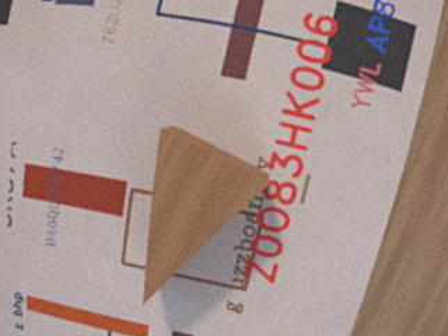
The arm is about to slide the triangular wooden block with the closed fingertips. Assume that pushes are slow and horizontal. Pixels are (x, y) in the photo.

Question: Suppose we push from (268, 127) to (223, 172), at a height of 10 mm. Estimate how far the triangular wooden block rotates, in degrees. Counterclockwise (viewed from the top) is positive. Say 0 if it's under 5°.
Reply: 0
